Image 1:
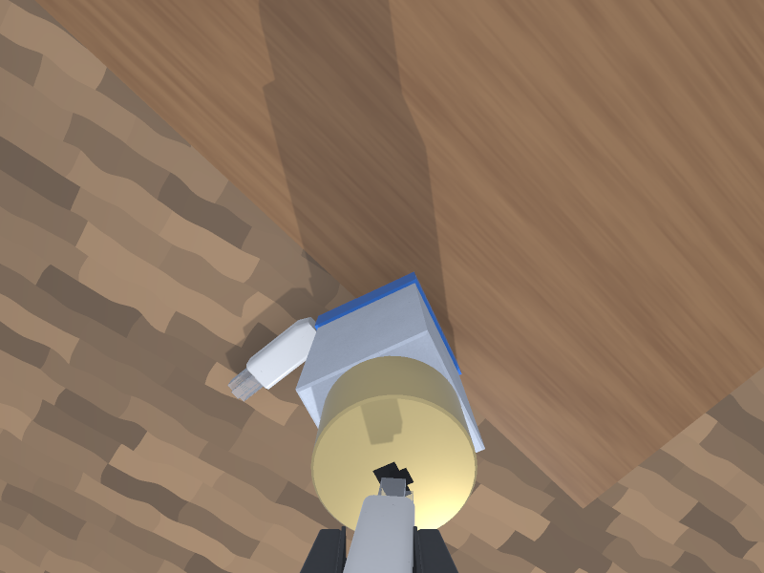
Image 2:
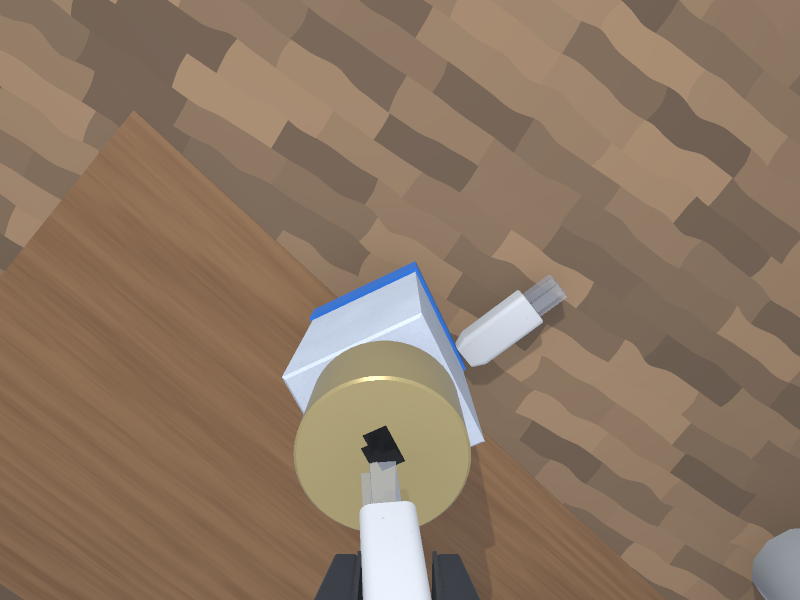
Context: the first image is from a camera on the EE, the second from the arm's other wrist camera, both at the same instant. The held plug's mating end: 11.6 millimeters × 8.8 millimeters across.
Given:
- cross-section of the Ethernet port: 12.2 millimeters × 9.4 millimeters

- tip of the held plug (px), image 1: (393, 498)
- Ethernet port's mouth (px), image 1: (392, 482)
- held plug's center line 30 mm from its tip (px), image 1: (382, 565)
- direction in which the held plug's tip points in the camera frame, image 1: [0.11, -0.06, 0.99]
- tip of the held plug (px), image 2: (382, 478)
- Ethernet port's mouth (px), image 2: (384, 448)
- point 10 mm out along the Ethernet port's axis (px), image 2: (382, 469)
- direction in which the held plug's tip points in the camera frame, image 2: [-0.11, -0.44, 0.89]
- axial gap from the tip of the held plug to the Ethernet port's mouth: 10.3 mm
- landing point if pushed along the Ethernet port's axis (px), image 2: (383, 456)
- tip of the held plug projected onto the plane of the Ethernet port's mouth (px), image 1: (392, 474)

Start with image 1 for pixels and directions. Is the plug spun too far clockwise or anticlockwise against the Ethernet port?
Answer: clockwise

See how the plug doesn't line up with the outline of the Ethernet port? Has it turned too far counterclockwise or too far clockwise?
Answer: clockwise

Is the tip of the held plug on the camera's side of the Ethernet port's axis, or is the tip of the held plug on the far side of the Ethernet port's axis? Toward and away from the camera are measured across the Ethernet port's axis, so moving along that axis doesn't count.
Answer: camera's side

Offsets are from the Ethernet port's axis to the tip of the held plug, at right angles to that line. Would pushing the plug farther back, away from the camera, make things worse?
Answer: No

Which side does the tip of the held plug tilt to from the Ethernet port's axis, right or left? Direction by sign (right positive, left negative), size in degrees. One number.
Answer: 5.6

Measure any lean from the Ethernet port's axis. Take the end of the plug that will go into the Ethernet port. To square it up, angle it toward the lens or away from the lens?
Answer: Toward the lens

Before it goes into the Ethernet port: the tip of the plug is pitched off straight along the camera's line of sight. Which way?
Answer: Away from the lens
